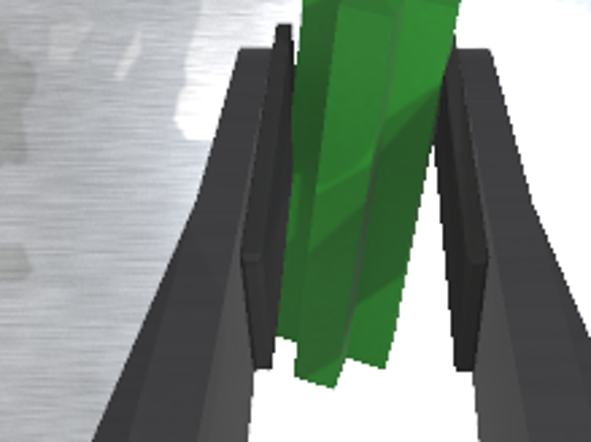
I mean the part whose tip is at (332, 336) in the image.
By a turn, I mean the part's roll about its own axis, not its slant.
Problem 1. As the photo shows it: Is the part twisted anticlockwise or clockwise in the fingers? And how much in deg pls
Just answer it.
Clockwise, 15°
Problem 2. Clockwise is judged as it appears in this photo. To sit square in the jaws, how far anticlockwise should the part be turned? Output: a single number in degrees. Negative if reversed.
15
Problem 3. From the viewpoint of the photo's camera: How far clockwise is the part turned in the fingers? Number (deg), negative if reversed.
15
